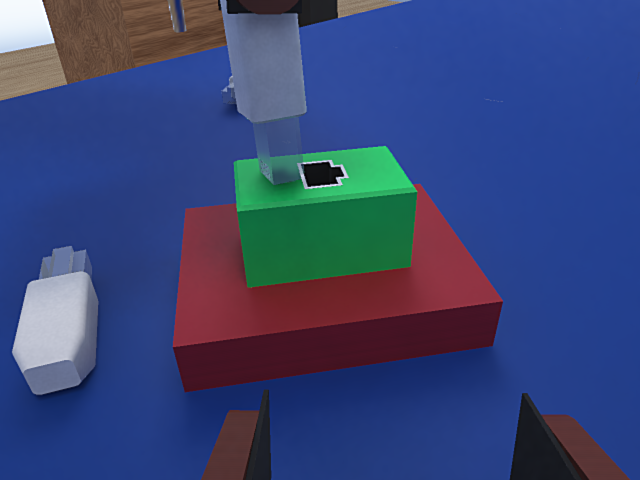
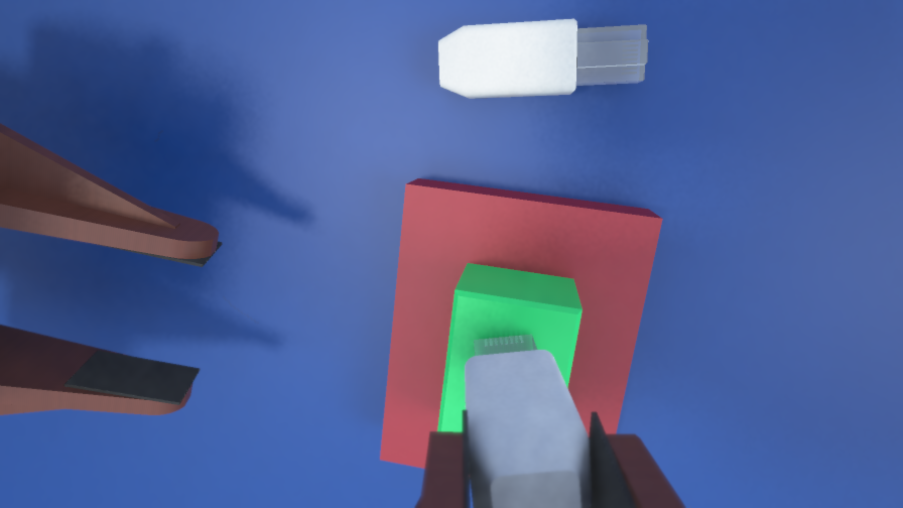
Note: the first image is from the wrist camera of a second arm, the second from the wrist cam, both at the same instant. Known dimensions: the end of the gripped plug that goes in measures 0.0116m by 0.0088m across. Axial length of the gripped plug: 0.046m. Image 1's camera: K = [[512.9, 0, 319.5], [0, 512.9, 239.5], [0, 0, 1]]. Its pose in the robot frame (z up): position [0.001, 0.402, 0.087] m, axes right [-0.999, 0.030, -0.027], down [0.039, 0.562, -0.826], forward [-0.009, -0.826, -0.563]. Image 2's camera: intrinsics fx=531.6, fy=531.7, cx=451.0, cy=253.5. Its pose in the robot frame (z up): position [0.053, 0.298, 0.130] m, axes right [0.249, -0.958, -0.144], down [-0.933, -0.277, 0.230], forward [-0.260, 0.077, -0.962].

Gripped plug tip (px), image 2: [504, 352]
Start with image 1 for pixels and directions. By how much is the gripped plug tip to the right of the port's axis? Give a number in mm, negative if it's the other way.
-10
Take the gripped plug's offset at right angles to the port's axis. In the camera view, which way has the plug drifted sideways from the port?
To the left
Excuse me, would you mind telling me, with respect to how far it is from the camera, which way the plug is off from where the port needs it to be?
Too near the camera
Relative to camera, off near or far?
Near
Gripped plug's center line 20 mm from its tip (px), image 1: [268, 91]
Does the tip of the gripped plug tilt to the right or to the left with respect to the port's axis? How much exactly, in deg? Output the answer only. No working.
Right, 3 deg
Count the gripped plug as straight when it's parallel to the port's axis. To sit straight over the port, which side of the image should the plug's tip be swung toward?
Left
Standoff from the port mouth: 1 mm
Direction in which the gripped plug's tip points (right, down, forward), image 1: [0.09, 0.88, 0.46]
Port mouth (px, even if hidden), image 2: [501, 393]
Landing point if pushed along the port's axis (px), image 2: [504, 350]
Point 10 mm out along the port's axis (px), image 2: [498, 419]
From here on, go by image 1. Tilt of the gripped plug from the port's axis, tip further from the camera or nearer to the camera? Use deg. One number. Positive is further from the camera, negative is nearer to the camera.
-7
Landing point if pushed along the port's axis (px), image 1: [279, 179]
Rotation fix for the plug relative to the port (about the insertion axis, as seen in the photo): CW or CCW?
CW
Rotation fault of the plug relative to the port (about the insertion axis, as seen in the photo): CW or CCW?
CCW
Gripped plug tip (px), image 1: [279, 175]
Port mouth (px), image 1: [318, 173]
